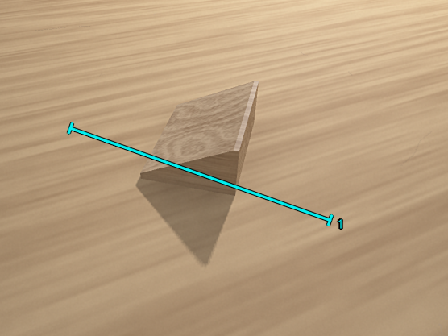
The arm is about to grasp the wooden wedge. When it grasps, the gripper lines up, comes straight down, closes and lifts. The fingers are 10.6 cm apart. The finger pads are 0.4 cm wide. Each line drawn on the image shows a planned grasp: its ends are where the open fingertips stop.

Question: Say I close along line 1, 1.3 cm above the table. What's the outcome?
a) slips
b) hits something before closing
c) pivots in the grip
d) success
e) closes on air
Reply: e
